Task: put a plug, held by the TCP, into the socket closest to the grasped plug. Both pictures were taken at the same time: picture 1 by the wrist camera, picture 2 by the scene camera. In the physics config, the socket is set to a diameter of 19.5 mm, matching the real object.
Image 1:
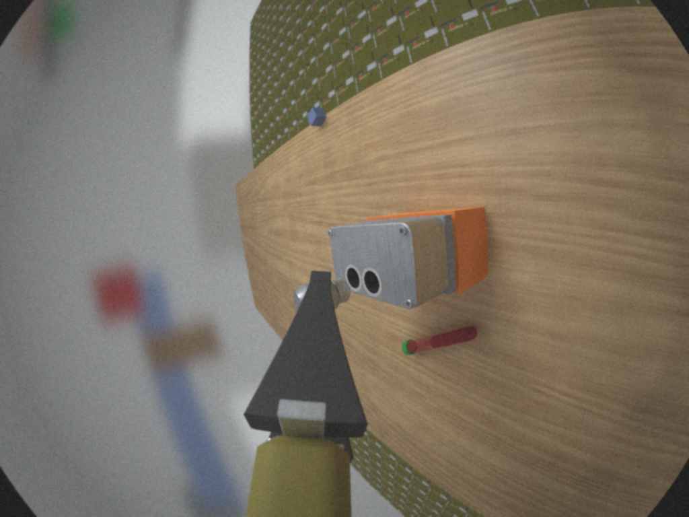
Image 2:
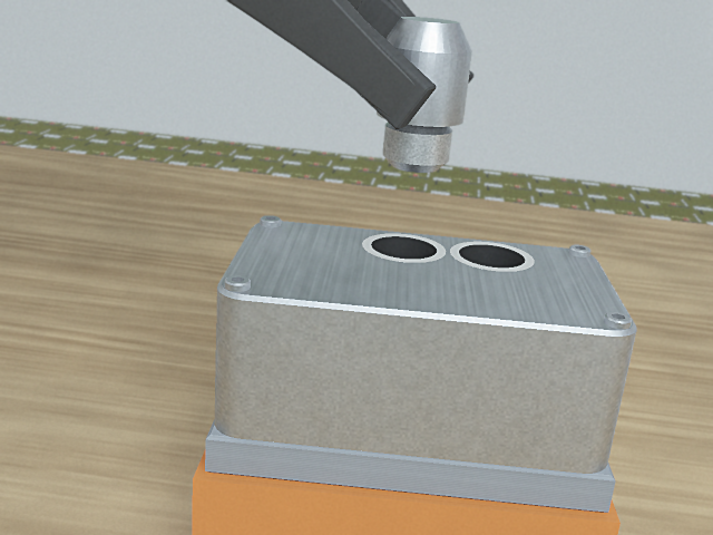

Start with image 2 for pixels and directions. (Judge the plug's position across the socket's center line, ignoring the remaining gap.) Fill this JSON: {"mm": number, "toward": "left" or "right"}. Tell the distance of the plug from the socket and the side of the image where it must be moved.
{"mm": 1, "toward": "left"}

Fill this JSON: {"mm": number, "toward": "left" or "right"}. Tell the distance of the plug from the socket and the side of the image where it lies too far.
{"mm": 1, "toward": "right"}

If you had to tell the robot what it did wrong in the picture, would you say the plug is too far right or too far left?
I'd say it's too far right.

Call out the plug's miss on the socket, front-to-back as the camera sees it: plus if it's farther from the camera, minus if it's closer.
-1 mm

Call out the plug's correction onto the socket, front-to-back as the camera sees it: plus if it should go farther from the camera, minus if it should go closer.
+1 mm

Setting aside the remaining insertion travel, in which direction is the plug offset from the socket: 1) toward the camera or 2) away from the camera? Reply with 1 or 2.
1
